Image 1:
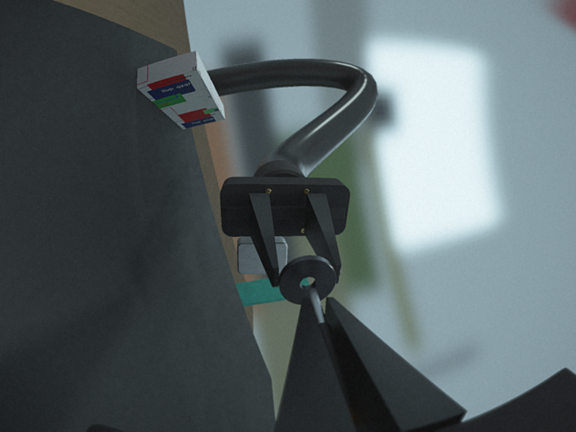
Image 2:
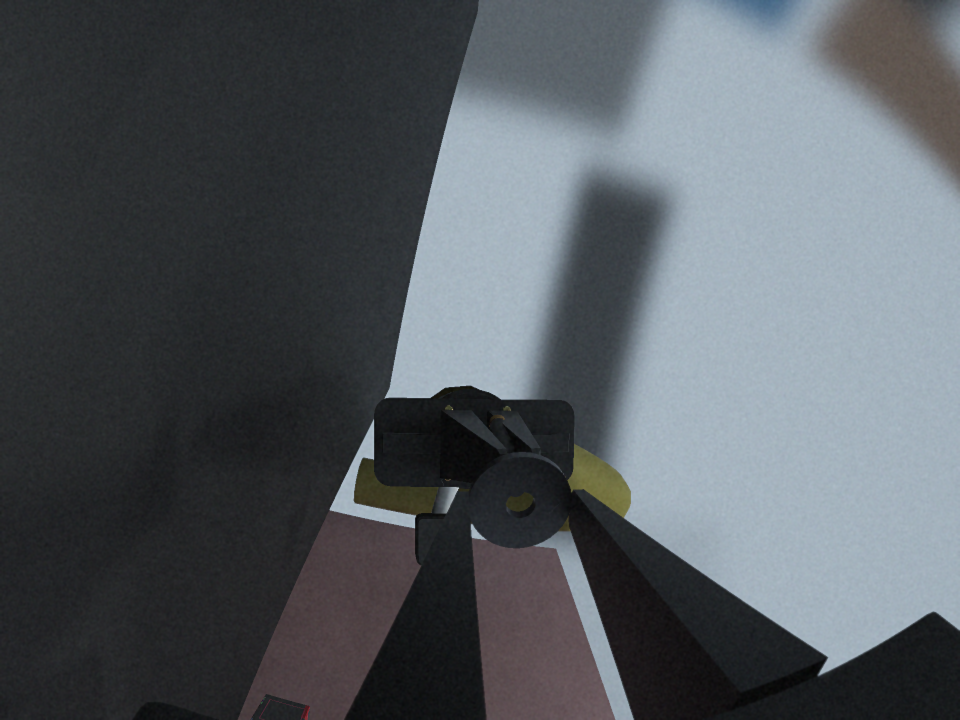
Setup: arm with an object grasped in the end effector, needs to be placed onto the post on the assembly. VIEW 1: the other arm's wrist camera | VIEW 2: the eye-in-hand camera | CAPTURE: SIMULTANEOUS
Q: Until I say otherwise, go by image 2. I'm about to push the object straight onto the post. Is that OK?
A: Yes. It's lined up and straight, so push it straight on.
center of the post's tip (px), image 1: (310, 292)
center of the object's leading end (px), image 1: (308, 283)
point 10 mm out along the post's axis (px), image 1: (307, 281)
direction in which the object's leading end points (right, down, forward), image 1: [0.13, 0.39, -0.91]
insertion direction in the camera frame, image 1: [0.13, 0.39, -0.91]
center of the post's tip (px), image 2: (516, 488)
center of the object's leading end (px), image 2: (518, 498)
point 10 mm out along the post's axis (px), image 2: (519, 502)
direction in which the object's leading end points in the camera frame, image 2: [-0.04, -0.16, 0.99]
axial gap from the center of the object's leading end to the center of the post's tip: 7 mm
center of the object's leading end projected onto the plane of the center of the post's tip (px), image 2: (516, 488)
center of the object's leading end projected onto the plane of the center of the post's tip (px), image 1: (310, 292)
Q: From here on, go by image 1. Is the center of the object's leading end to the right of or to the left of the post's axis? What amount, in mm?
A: 0 mm
